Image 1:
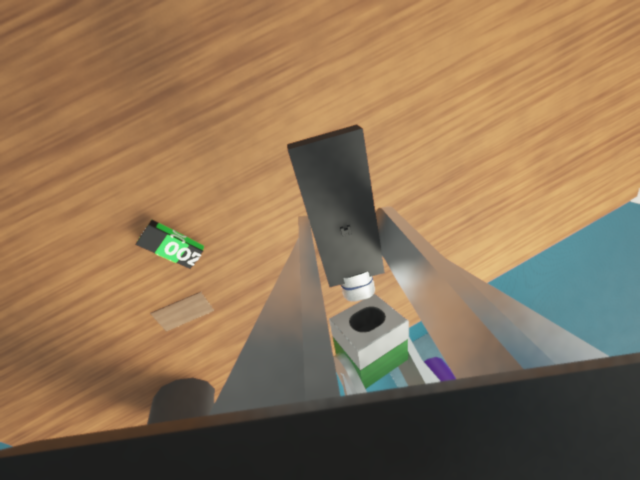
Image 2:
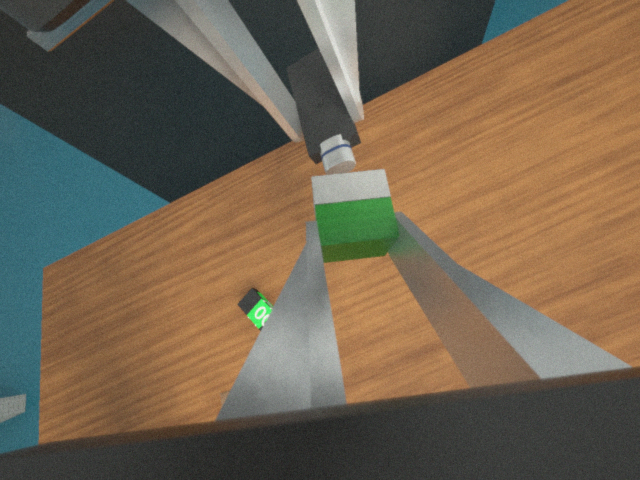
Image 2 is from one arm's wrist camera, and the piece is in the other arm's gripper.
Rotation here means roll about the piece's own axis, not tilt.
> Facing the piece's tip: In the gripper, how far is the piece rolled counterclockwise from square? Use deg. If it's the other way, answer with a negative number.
0
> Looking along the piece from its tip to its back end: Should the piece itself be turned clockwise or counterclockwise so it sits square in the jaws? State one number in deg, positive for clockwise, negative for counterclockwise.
0
